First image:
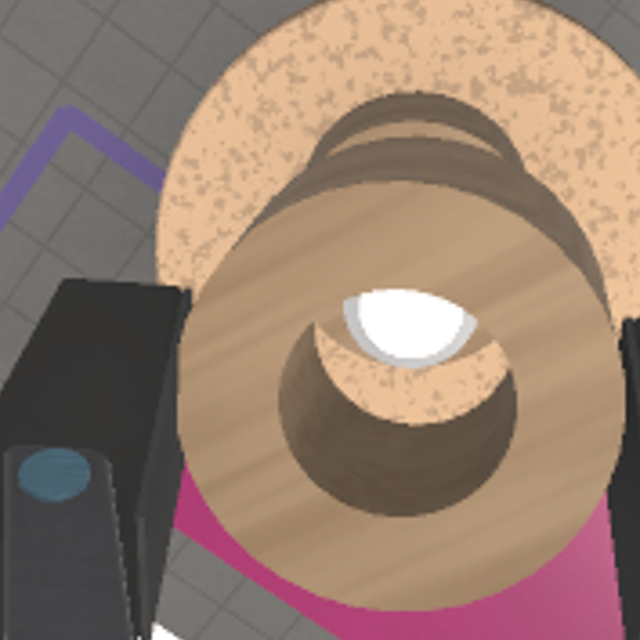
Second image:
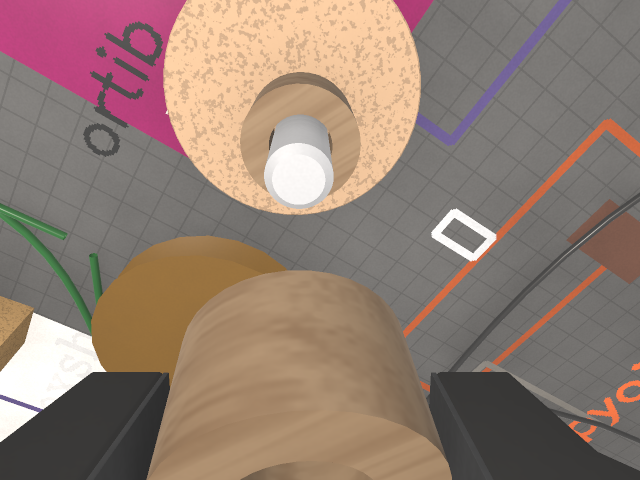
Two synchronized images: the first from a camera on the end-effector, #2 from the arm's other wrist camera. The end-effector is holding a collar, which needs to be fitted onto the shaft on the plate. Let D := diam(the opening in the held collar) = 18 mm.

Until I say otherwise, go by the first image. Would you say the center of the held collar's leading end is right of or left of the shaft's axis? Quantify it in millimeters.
Right, 0.5 mm

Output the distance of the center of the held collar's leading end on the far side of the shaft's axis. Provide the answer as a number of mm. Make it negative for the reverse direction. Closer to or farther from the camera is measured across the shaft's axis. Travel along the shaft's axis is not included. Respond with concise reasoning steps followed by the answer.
The first image: leading end at [415, 328], shaft at [411, 309]
The second image: leading end at [295, 358], shaft at [298, 180]
Let g be the gap along the axis, d the offset away from the first image's camera, and s the offset to the right in the first image
s ≈ 0.5 mm
In the first image it looks 1.6 mm out along the axis: 0.31 g + 0.95 d = 1.6
In the second image it looks 27.2 mm out along the axis: 0.36 g - 0.93 d + 0.11 s = 27.2
Solving: g = 43.3 mm, d = -12.4 mm
Final answer: -12.4

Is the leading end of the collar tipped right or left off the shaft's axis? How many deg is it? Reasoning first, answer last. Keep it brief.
Leading end at [415, 328]
20 mm back along its center line: [398, 398]
If it were straight, that would be at [413, 412]
The difference has a component of 14.6 px left
At about 13.15 px/mm, that's 14.6 / 13.15 = 1.1 mm
Its back end leans asin(1.1 / 20) = 3° that way, so its leading end points right
Final answer: Right, 3°

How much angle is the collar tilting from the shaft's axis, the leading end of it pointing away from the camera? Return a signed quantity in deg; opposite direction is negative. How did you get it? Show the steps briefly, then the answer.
Leading end at [415, 328]
20 mm back along its center line: [398, 398]
If it were straight, that would be at [413, 412]
The difference has a component of 13.7 px toward the camera
At about 12.22 px/mm, that's 13.7 / 12.22 = 1.1 mm
Its back end leans asin(1.1 / 20) = 3° that way, so its leading end points away from the camera
Final answer: +3
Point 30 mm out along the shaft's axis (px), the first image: [407, 403]
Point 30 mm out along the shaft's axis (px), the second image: [295, 245]
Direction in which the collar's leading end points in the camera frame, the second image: [-0.08, -0.53, 0.84]
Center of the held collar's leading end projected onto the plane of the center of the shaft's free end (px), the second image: [300, 228]
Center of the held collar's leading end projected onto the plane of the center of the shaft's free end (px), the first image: [419, 205]

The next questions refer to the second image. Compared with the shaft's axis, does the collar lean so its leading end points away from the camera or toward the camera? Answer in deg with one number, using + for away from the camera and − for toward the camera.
-3

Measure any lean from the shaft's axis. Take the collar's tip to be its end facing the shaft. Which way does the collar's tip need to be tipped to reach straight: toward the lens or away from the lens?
Away from the lens, by 3°.
